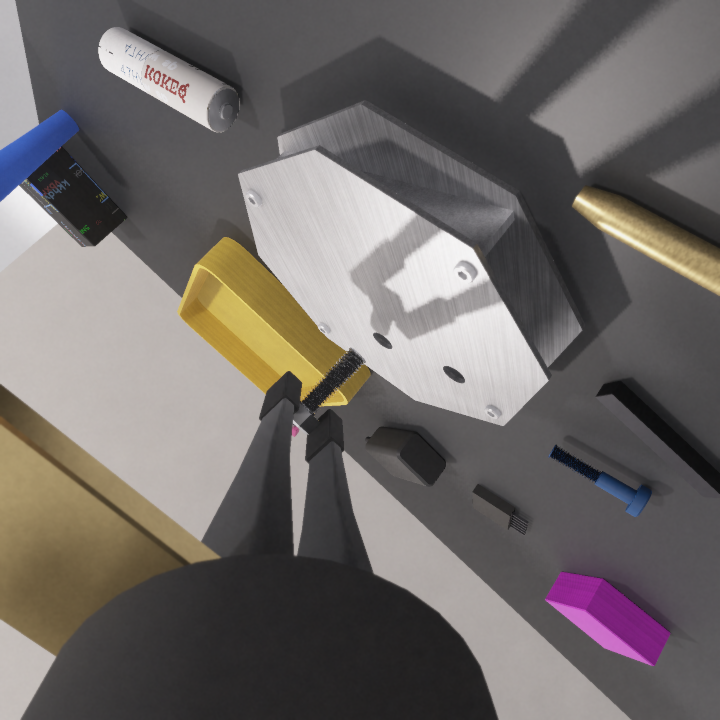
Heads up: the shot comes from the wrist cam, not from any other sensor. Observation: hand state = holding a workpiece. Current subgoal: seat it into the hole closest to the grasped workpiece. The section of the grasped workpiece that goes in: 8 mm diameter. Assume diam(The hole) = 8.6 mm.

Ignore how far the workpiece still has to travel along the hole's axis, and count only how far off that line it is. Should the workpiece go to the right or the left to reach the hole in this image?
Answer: The right
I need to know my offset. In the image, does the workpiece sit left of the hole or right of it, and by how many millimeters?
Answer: Left of it, 3.6 mm
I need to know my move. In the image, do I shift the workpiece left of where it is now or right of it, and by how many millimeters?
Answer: Right of it, 3.6 mm
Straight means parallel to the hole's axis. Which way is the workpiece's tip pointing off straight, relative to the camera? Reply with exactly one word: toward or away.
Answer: toward
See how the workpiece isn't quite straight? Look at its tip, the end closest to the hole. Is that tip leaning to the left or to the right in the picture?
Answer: Right
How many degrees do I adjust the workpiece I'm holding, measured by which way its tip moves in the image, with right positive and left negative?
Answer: -4°
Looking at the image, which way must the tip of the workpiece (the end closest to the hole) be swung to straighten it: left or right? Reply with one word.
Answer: left
